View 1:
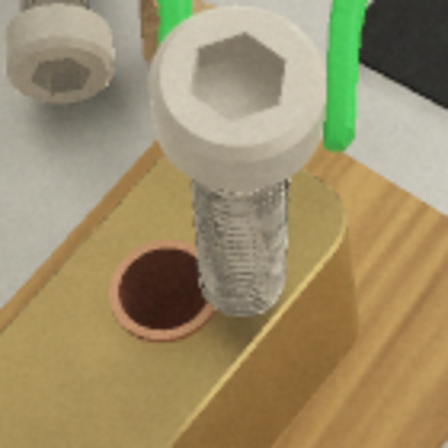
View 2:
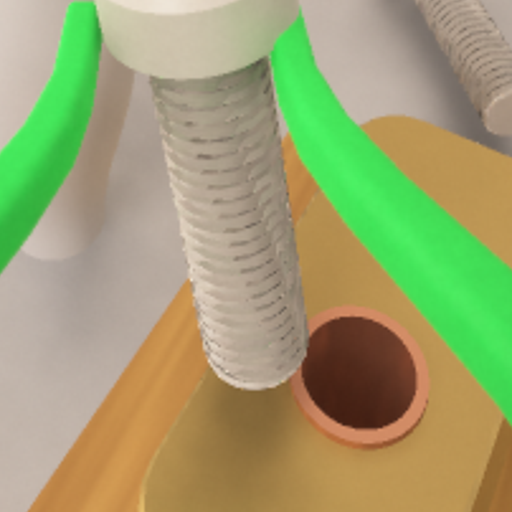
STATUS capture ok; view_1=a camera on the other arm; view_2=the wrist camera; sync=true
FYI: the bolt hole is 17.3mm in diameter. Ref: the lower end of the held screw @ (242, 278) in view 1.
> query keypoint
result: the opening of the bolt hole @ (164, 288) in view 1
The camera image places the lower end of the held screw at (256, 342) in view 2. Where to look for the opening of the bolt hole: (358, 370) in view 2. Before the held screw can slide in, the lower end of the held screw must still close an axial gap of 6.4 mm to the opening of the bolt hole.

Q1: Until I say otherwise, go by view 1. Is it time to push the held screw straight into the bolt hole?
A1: No. Tilt the held screw's upper end 5 degrees left and 7 degrees away from the camera, pivoting on its tip. Move the held screw 14.1 mm left and 6.4 mm away from the camera. Then slide it straight in.
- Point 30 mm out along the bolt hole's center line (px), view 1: (134, 206)
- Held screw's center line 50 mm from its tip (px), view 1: (239, 149)
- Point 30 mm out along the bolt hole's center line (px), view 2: (372, 238)
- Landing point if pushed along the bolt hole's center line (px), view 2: (255, 368)
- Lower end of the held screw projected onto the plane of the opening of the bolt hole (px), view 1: (246, 295)
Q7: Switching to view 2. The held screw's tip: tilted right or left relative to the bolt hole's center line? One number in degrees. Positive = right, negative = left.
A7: 8
